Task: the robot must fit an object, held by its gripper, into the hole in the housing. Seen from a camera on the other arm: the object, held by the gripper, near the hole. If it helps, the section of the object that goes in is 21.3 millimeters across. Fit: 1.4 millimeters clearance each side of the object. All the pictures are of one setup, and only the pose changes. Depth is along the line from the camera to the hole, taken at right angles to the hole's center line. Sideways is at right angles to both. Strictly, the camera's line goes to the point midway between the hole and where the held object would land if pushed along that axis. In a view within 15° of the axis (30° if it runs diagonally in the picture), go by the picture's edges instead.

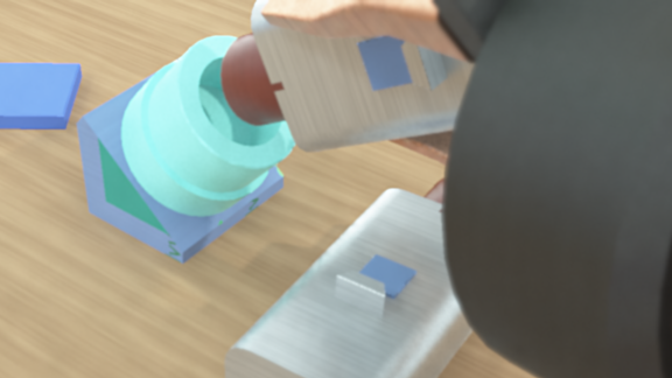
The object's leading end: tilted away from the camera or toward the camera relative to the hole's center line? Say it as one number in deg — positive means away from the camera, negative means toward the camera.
-1
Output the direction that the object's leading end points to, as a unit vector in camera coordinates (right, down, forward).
[-0.68, -0.02, 0.74]
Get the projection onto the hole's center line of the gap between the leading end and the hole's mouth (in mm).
7.8 mm

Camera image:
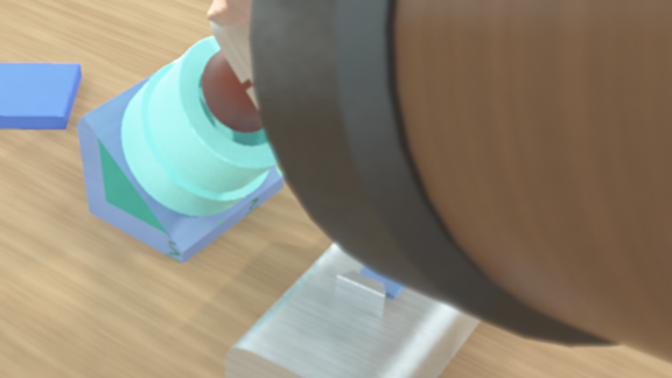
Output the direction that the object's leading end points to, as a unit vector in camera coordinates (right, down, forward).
[-0.50, 0.16, 0.85]
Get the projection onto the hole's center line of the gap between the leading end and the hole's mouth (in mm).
2.0 mm

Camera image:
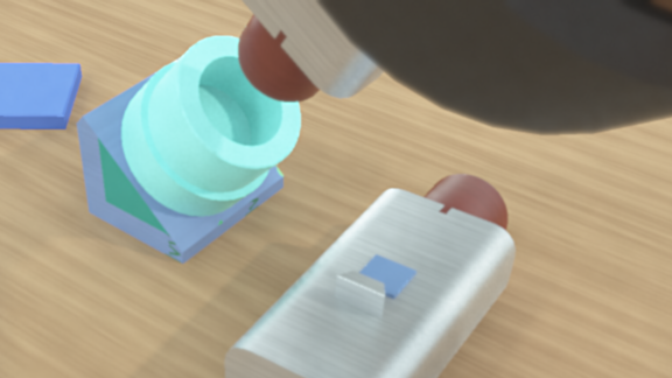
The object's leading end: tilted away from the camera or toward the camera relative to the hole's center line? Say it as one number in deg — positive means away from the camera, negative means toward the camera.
+3
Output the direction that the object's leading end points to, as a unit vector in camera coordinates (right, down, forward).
[-0.33, 0.32, 0.89]
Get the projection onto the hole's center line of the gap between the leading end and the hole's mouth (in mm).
23.6 mm

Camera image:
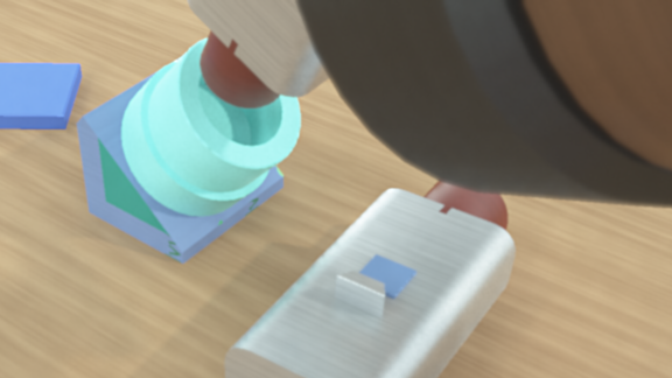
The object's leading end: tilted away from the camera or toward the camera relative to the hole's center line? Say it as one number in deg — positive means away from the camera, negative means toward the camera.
+2
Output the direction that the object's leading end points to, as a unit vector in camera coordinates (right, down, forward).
[-0.26, 0.39, 0.88]
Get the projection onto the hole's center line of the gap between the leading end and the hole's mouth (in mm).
8.0 mm

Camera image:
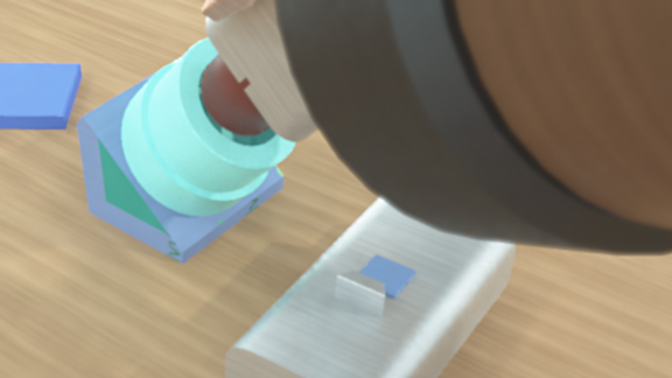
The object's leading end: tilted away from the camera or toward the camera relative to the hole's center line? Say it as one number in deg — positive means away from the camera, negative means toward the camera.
0
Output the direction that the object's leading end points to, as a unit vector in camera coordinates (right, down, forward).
[-0.47, 0.24, 0.85]
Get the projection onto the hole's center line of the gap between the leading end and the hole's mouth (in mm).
0.1 mm

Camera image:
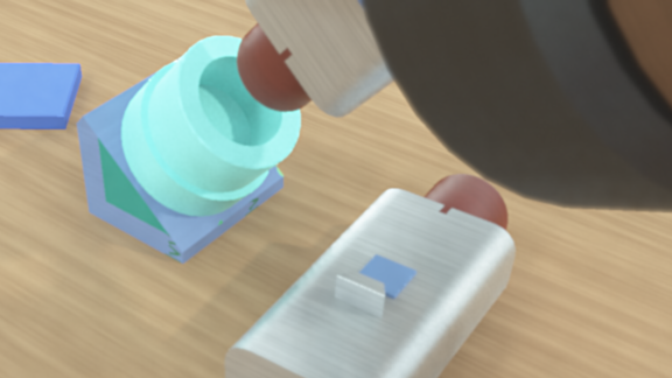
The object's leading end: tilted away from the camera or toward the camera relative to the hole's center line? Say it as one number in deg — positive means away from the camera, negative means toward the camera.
0
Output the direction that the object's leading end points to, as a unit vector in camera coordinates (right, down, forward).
[-0.47, 0.24, 0.85]
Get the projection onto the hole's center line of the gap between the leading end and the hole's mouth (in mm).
15.0 mm

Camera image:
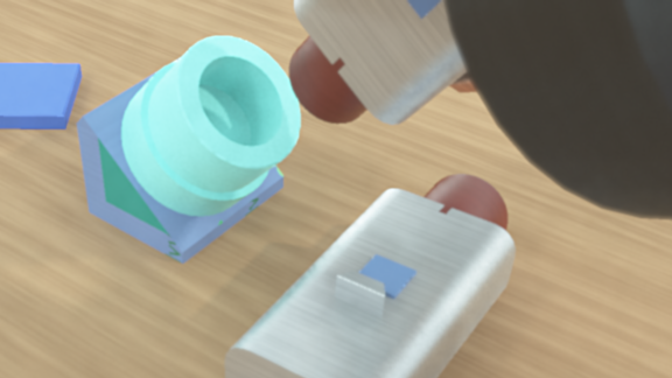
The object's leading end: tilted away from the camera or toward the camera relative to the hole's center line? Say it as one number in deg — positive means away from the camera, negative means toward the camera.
+1
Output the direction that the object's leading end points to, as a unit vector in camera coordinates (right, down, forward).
[-0.41, 0.29, 0.86]
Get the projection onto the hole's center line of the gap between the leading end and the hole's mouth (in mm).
19.9 mm

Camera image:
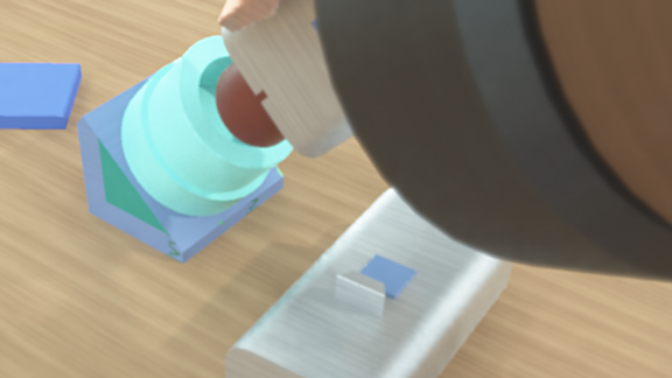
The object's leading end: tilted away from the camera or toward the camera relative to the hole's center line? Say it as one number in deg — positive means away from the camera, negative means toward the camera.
+2
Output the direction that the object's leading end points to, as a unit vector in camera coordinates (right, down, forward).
[-0.46, 0.20, 0.86]
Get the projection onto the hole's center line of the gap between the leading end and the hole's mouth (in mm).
9.9 mm
